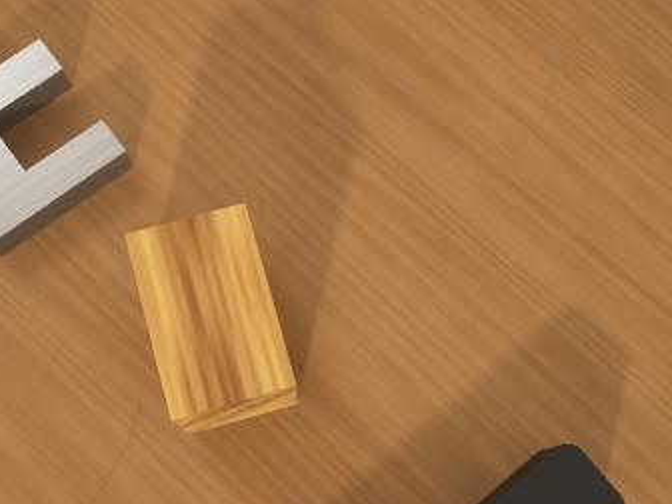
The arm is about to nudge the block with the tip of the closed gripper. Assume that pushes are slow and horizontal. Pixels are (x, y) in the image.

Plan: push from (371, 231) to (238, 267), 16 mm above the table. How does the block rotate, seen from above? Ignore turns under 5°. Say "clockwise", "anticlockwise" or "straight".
anticlockwise
